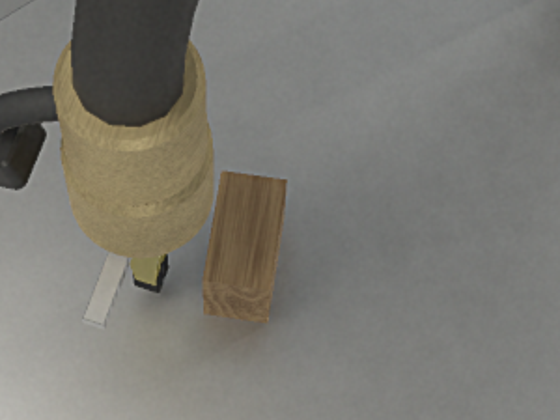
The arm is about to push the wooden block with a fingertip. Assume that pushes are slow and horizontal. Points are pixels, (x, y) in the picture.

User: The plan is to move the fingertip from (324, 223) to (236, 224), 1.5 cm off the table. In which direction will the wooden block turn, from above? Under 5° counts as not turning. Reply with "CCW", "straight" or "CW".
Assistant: CCW
